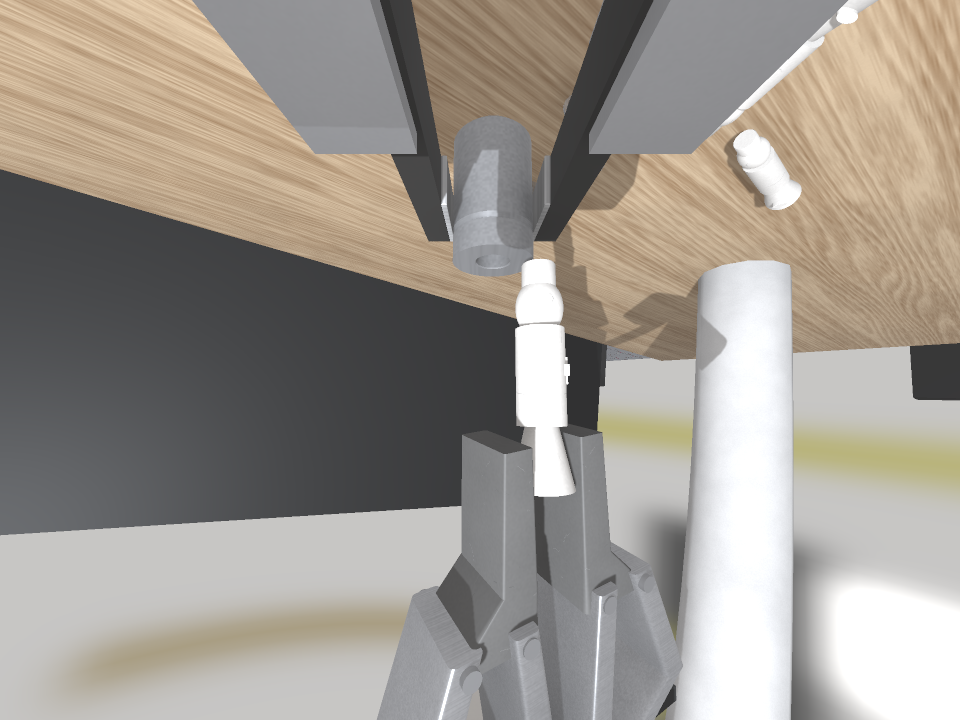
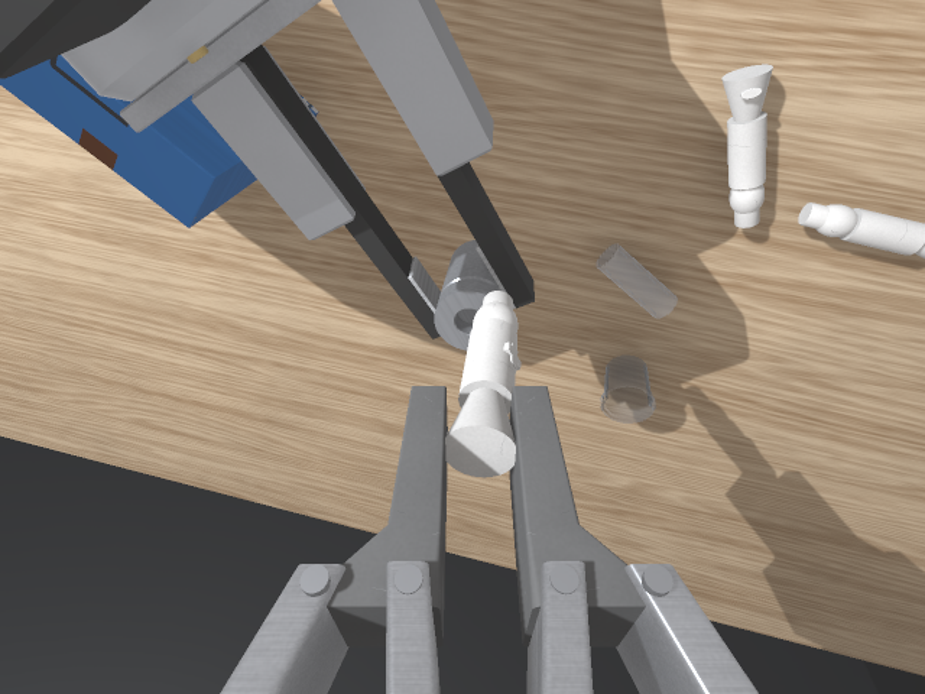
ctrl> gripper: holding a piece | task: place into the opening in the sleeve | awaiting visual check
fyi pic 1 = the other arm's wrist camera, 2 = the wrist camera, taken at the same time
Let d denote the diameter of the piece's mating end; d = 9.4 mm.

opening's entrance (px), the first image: (492, 262)
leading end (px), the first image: (538, 265)
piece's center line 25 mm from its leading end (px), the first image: (540, 353)
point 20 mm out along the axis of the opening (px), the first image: (493, 329)
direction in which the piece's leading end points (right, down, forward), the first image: [0.00, -0.99, 0.13]
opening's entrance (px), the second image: (469, 322)
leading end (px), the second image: (498, 303)
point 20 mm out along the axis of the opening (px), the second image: (462, 360)
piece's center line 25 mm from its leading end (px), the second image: (491, 352)
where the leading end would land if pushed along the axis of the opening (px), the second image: (498, 298)
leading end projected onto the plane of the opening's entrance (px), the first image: (538, 256)
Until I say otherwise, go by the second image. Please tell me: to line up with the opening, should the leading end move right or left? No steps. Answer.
left
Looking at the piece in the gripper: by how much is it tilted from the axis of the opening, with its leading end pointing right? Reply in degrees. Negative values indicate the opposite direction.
0
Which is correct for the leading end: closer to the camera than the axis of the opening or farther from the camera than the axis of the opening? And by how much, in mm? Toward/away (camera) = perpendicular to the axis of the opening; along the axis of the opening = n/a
10.6 mm closer
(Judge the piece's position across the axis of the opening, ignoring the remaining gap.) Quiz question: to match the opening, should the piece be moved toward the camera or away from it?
Away from it
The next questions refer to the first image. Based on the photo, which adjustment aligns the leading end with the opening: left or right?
left
